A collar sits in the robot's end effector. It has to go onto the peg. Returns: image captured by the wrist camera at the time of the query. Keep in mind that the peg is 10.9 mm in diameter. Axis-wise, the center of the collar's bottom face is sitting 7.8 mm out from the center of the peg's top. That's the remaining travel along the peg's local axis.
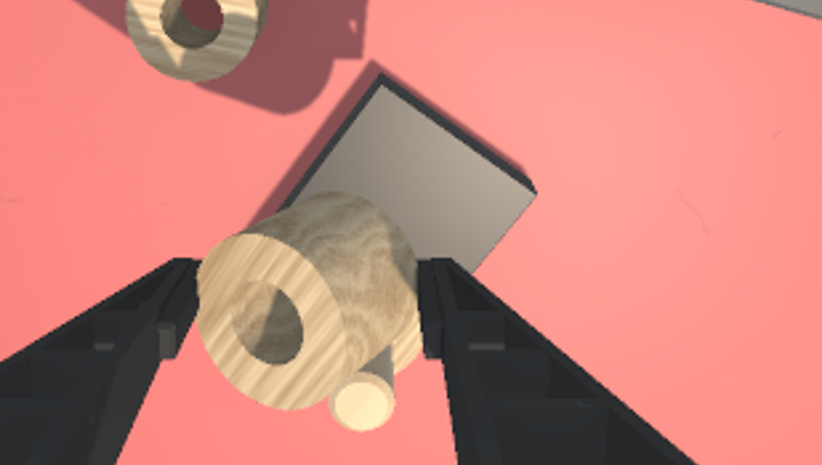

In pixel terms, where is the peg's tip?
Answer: (361, 405)
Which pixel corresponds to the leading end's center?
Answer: (348, 270)
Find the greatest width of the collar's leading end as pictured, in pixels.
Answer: 165 px
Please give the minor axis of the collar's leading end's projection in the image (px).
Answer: 129 px
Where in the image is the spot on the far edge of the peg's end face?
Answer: (360, 429)
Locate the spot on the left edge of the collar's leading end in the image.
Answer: (280, 251)
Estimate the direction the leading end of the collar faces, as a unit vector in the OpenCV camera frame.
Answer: [0.50, -0.22, 0.83]
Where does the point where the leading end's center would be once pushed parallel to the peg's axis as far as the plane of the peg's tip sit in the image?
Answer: (349, 249)
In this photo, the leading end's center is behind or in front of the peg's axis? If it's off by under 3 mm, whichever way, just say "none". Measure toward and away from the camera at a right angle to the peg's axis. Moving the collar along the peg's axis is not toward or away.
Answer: in front
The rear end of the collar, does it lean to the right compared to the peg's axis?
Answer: no
